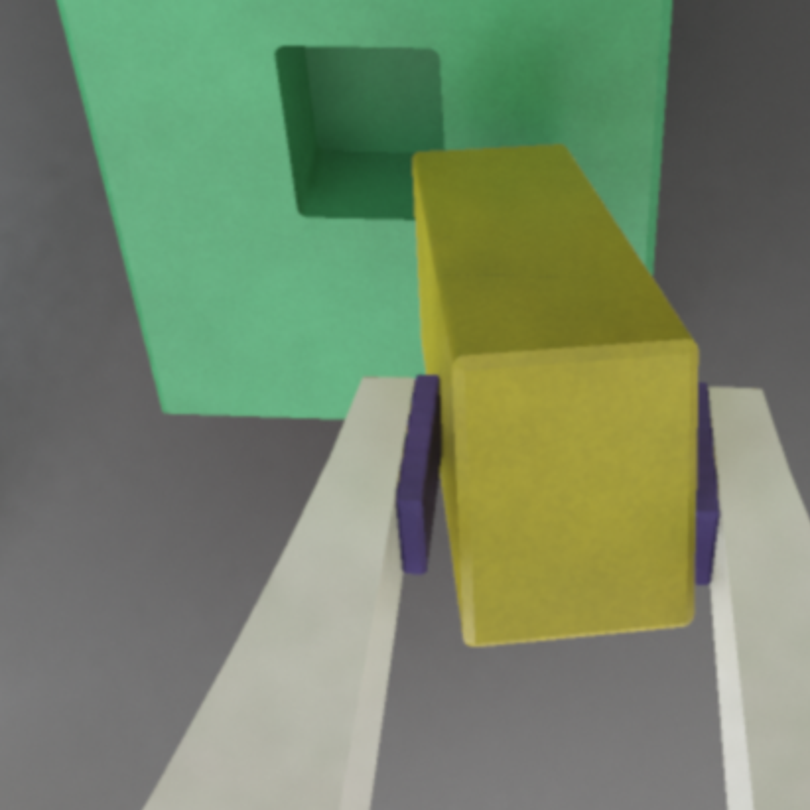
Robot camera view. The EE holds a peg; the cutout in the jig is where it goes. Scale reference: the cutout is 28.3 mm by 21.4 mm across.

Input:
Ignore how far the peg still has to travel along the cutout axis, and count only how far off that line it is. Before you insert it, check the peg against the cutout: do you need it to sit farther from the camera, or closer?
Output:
Closer
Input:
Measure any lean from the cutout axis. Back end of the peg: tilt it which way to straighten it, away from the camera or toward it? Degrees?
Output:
Away from the camera, 22.9°
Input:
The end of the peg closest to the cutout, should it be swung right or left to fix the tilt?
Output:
It should be swung right.
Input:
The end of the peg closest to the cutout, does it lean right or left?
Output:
It leans left.
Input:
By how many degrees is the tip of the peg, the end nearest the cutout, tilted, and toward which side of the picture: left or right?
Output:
6.2° to the left
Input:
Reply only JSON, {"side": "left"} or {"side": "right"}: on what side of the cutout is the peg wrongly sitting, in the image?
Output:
{"side": "right"}
